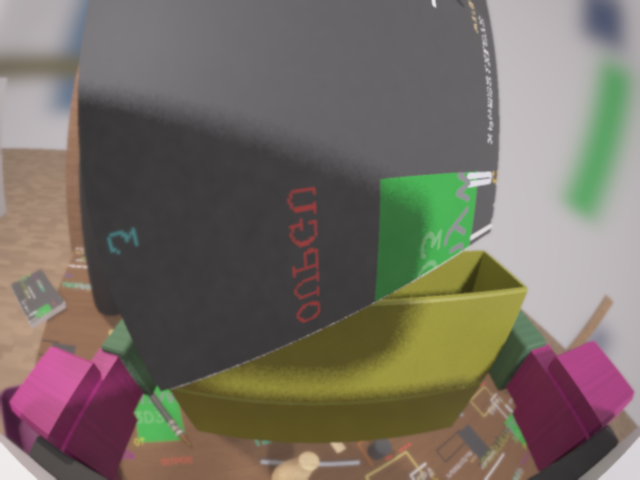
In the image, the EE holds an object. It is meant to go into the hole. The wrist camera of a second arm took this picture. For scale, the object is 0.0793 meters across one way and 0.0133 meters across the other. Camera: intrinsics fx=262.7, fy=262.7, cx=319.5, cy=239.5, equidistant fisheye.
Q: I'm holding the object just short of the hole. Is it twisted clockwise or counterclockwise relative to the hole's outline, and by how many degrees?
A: Counterclockwise, 35.2 degrees.
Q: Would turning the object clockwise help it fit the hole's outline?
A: Yes.
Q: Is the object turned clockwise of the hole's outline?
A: No.
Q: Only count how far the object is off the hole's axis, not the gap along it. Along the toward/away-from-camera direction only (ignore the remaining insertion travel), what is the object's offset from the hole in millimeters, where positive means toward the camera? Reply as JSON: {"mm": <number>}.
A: {"mm": 2.5}
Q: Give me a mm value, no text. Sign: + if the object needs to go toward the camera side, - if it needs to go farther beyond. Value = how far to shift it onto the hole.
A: -2.5
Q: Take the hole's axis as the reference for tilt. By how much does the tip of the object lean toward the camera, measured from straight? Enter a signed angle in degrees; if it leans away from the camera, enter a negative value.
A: 2.4°
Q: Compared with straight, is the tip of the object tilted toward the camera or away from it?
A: The tip is tilted 2.4° toward the camera.
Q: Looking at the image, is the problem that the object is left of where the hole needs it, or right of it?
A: It's right of it.
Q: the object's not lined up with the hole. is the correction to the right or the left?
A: to the left
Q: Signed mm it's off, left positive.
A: -10.7 mm
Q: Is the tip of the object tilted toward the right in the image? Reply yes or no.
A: yes
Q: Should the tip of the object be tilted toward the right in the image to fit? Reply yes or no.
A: no
